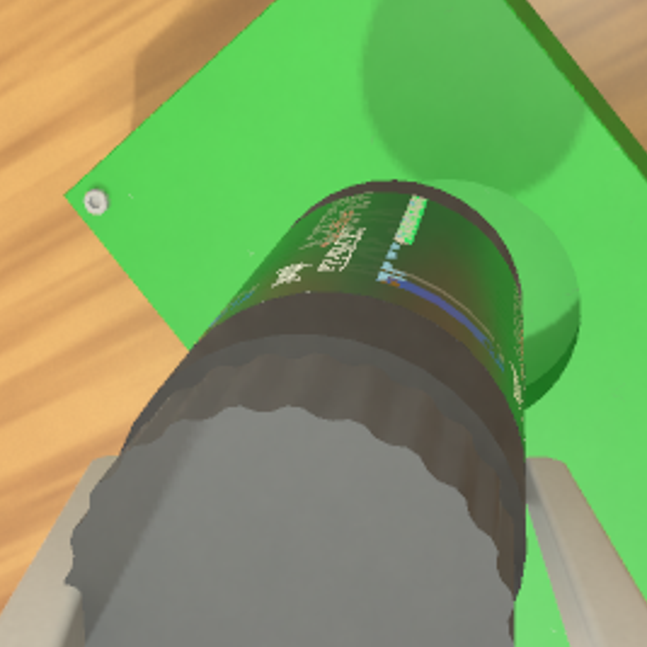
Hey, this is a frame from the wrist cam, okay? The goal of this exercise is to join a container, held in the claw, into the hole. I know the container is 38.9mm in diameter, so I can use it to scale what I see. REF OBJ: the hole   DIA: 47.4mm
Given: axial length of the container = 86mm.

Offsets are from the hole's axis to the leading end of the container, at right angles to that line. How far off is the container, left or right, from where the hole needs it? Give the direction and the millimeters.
3 mm left
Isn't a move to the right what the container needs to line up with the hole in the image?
Yes
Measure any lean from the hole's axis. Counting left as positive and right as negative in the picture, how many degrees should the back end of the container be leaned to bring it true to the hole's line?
6.1°
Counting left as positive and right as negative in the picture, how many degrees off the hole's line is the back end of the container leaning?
-6.1°
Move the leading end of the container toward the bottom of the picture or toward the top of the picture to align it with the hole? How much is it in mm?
Down, 10 mm
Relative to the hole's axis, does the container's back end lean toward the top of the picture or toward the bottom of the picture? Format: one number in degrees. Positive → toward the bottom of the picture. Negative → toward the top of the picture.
0.8
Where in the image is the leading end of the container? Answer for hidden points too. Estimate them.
(393, 302)
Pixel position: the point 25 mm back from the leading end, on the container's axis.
(374, 357)
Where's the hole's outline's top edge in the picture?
(452, 179)
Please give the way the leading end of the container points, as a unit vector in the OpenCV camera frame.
[0.17, -0.27, 0.95]
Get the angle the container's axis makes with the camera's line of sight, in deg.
18.2°
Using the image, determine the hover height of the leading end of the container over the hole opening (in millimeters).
34 mm
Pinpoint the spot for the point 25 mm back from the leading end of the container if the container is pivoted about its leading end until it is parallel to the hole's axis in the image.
(354, 354)
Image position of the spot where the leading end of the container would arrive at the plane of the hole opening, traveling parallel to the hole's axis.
(432, 251)
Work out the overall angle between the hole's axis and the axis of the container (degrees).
6.1°
